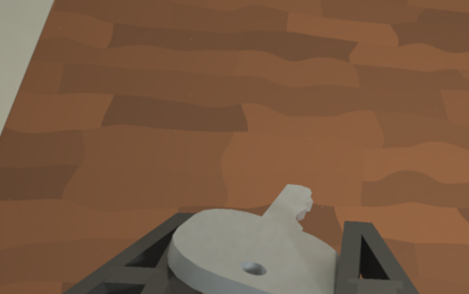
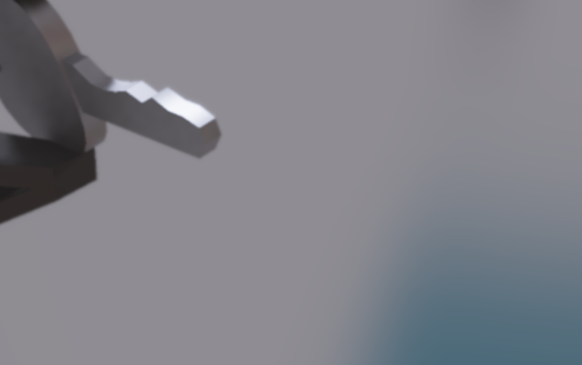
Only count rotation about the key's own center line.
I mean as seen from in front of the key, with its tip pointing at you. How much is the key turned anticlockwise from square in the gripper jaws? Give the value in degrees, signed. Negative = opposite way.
18
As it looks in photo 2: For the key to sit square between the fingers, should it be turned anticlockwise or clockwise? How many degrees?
clockwise, 18°
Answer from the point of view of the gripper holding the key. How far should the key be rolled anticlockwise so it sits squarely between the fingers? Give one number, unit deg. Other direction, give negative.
18
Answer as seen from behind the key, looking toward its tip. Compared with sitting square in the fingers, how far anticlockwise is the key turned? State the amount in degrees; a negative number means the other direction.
-18
